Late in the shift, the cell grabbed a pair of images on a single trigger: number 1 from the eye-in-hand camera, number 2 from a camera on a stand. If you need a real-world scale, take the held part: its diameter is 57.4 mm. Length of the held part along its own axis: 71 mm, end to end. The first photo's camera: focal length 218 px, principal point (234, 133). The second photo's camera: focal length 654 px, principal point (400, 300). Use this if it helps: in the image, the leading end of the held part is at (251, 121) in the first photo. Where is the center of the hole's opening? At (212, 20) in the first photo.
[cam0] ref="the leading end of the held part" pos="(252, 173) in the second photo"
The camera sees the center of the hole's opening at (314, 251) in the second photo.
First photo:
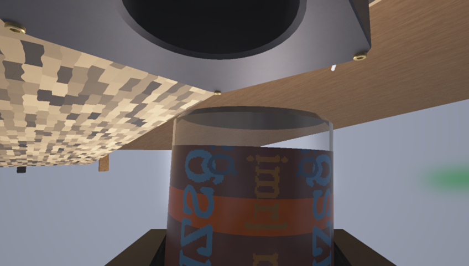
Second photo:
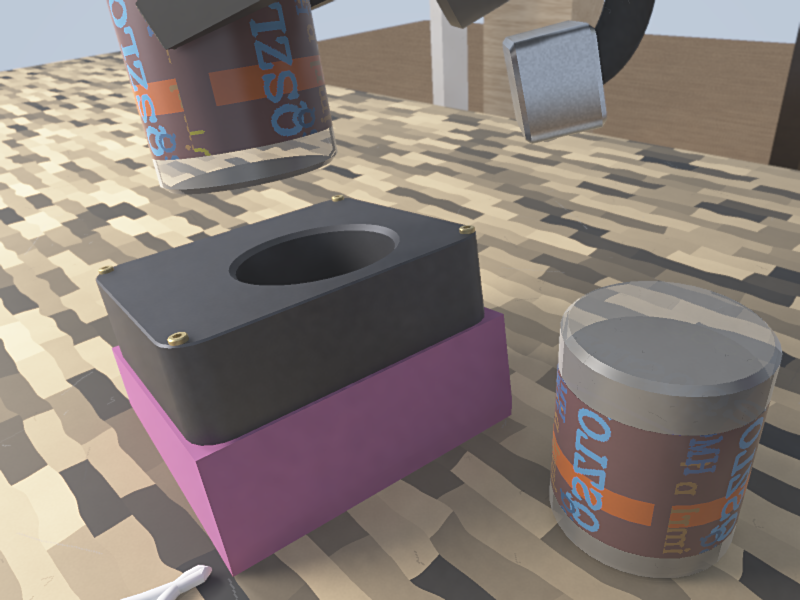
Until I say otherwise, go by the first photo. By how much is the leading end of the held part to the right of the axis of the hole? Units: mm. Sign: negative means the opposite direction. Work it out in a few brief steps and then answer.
Leading end at (251, 121), hole at (212, 20)
Gap along the axis ≈ 33.8 mm
Pushed straight in, it lands at (251, 37)
Its miss has a component of 38.4 px to the right
Scale that way ≈ 2.67 px/mm
Offset = 38.4 / 2.67 = 14.4 mm
Final answer: 14.4
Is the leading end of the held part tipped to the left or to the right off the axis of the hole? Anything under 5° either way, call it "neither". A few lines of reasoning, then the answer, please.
Leading end at (251, 121)
50 mm back along its center line: (247, 258)
If it were straight, that would be at (251, 258)
The difference has a component of 4.3 px to the left
At about 2.76 px/mm, that's 4.3 / 2.76 = 1.6 mm
Its rear end leans asin(1.6 / 50) = 2° that way, so its leading end points to the right
Final answer: neither
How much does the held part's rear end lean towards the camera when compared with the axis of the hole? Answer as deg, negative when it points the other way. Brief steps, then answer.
If it were straight, the held part would be seen about 81° from end-on
It's seen about 81° from end-on
Its rear end leans 81 - 81 = 0°
Final answer: 0
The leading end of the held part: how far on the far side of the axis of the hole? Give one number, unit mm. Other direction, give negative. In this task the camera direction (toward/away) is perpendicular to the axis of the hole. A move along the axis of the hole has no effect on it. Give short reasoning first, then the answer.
The first photo: leading end at (251, 121), hole at (212, 20)
The second photo: leading end at (252, 173), hole at (314, 251)
Let g be the gap along the axis, d the offset away from the first photo's camera, and s the offset to the right in the first photo
s ≈ 14.4 mm
In the first photo it looks 33.5 mm out along the axis: 0.84 g + 0.54 d - 0.05 s = 33.5
In the second photo it looks -14.6 mm across the axis (right is positive): -0.96 d - 0.28 s = -14.6
Solving: g = 33.7 mm, d = 11.0 mm
Final answer: 11.0
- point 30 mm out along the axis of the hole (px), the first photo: (211, 104)
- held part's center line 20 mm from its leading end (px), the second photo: (237, 110)
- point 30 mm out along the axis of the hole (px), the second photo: (297, 170)
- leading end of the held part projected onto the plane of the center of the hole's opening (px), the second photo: (275, 269)
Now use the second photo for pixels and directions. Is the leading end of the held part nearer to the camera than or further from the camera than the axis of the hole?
nearer
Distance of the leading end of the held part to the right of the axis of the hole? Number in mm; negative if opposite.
-14.9
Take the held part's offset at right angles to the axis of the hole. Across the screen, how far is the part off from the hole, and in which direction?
14.9 mm to the left
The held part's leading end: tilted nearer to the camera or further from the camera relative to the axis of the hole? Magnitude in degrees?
2° nearer
